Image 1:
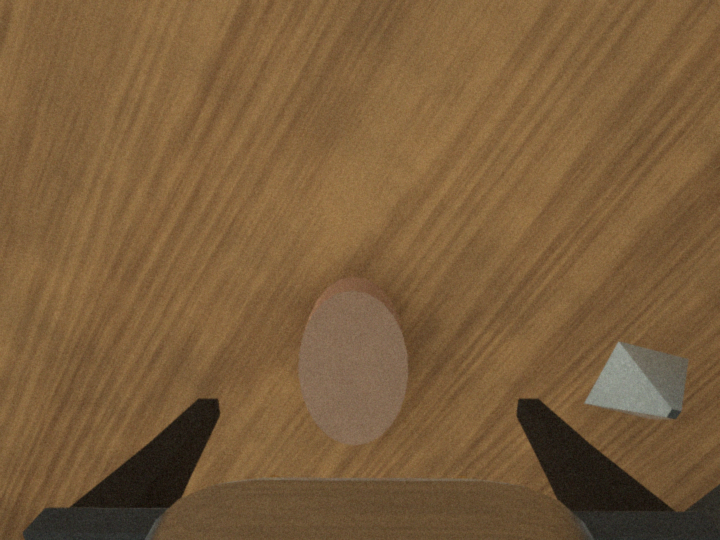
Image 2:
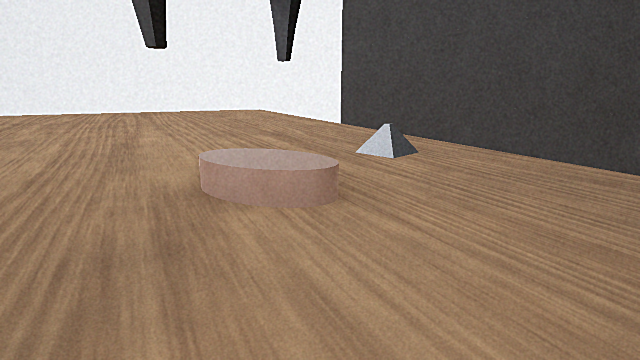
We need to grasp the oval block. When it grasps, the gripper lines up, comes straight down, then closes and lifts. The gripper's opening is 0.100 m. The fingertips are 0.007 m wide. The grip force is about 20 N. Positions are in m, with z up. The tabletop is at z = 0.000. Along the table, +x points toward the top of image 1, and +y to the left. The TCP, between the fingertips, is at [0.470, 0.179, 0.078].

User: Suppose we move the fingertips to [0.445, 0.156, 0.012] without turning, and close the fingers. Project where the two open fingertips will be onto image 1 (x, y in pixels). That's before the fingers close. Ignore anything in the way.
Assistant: [316, 361] and [503, 361]

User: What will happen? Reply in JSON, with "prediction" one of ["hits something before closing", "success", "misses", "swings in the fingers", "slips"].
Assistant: {"prediction": "hits something before closing"}

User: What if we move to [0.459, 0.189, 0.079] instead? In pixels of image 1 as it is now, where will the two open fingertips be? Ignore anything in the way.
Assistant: [192, 432] and [483, 433]

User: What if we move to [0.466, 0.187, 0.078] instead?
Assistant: [197, 414] and [492, 414]

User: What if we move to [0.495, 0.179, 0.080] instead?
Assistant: [206, 343] and [531, 342]
